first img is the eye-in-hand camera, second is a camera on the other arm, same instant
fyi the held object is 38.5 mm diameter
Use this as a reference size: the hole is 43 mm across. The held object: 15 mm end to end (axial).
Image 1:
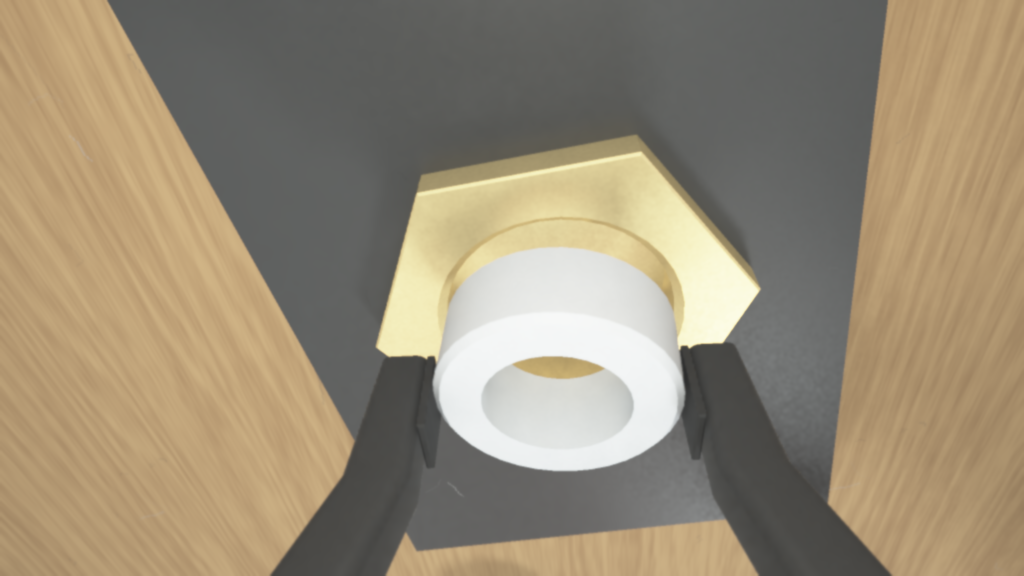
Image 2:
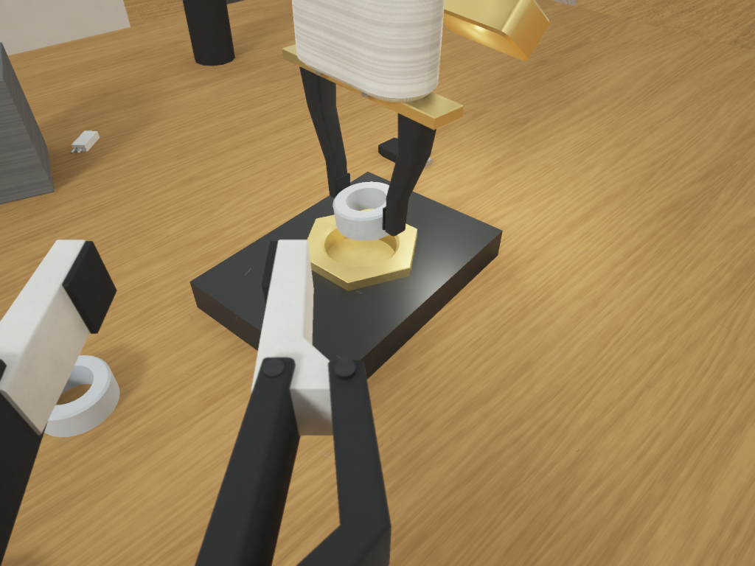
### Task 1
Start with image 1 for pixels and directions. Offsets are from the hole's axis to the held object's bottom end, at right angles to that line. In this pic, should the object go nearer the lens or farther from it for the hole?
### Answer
Farther

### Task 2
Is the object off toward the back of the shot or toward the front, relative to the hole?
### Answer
Toward the front

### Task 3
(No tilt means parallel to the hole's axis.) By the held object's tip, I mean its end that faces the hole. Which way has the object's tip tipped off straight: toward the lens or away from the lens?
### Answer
Toward the lens, by 4°.

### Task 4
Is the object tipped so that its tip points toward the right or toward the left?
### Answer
Its tip points toward the right.

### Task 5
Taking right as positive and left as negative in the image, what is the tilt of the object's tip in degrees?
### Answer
4°
